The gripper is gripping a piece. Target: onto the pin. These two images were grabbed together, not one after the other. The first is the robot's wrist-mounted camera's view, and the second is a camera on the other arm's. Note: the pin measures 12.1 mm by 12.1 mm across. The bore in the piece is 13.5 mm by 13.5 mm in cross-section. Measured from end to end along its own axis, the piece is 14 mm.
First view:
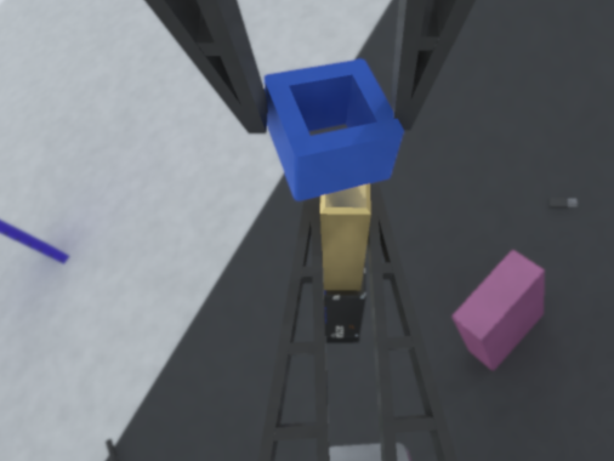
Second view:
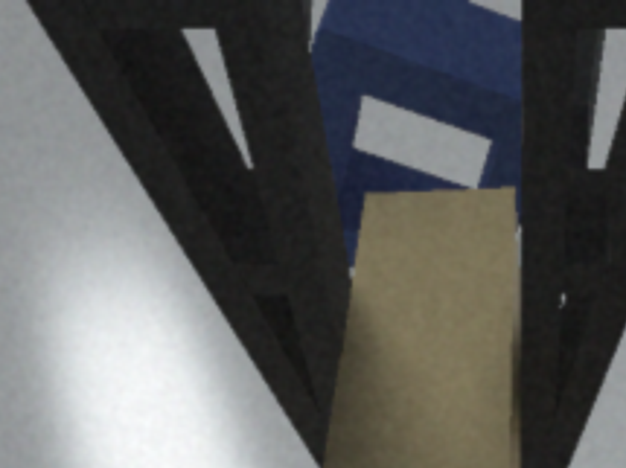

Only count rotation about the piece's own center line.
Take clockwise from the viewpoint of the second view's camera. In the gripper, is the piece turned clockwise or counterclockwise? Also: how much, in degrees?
clockwise, 20.5°

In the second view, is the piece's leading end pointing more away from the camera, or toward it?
toward
